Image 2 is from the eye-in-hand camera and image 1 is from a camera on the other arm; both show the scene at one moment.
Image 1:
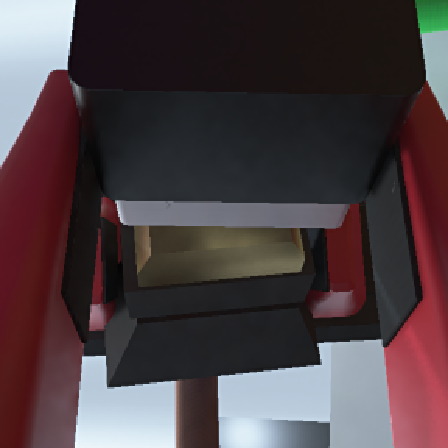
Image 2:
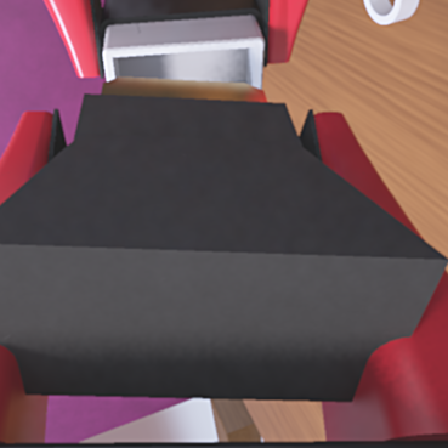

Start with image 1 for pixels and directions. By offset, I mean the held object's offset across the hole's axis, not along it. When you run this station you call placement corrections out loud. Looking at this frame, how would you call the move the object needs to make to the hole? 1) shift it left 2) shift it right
2

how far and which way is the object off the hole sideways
1 mm left

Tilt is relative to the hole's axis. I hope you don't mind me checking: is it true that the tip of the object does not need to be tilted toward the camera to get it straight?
No

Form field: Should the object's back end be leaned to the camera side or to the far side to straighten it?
The back end should be leaned 3° to the far side.

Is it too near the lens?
Yes
